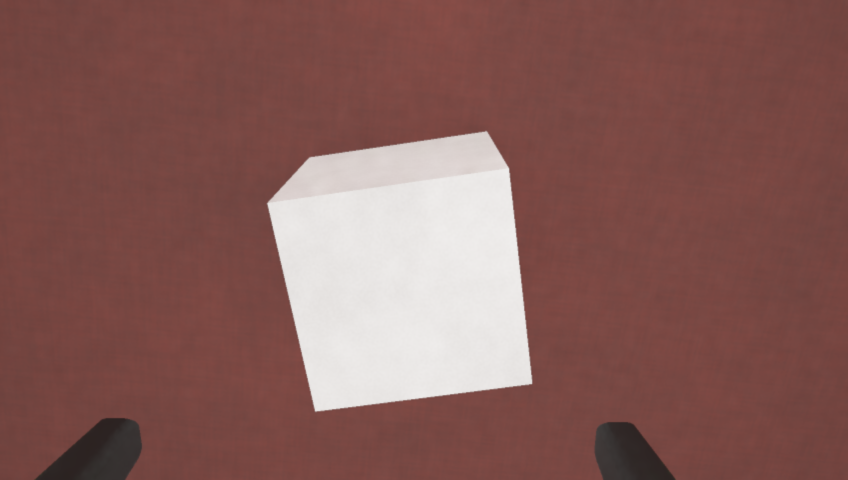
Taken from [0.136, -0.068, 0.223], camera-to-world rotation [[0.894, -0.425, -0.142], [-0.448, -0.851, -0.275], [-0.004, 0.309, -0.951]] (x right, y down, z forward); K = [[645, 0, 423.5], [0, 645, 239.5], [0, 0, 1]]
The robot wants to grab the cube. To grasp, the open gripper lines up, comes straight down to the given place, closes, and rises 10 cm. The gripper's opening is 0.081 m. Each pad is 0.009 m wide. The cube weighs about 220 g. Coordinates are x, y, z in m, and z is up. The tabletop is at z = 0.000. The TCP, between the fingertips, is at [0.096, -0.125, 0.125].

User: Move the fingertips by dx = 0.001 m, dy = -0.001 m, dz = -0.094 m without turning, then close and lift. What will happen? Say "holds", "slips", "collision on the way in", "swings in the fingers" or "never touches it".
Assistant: holds

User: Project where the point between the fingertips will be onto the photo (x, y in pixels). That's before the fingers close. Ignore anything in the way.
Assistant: [396, 261]
